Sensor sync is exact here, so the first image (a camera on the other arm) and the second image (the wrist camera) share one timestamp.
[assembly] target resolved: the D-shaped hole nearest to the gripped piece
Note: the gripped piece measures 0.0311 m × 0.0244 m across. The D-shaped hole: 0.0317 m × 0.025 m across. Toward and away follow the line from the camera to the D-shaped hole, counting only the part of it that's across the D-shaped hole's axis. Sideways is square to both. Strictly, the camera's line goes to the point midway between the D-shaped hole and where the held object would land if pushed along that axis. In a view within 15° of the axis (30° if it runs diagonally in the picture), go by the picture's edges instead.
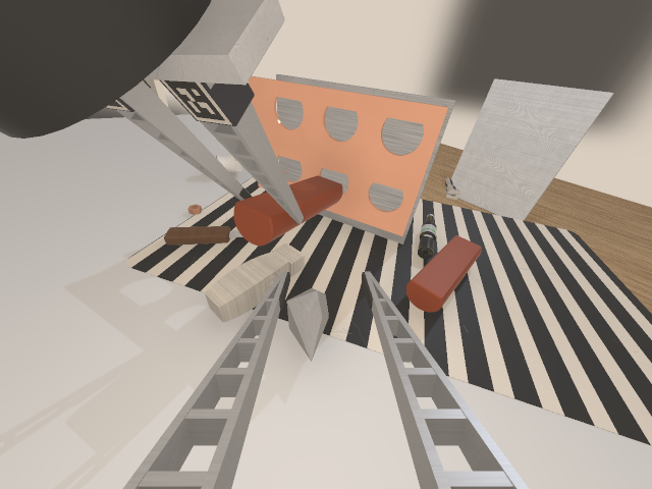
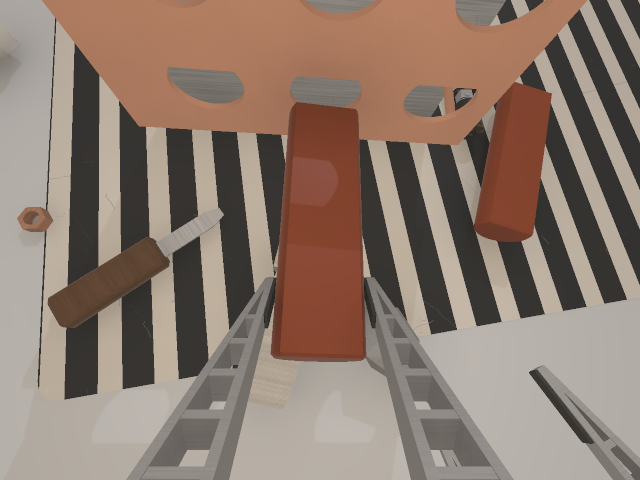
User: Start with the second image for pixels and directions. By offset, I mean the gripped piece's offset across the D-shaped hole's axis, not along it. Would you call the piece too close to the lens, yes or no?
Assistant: No

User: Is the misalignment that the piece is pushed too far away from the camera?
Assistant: Yes

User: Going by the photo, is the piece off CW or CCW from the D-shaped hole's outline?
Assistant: It's off 3.0° CW.

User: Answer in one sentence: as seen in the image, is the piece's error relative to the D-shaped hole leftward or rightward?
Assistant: Its error is leftward.

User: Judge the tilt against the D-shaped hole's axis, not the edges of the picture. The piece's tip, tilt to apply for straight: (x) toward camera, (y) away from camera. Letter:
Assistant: x
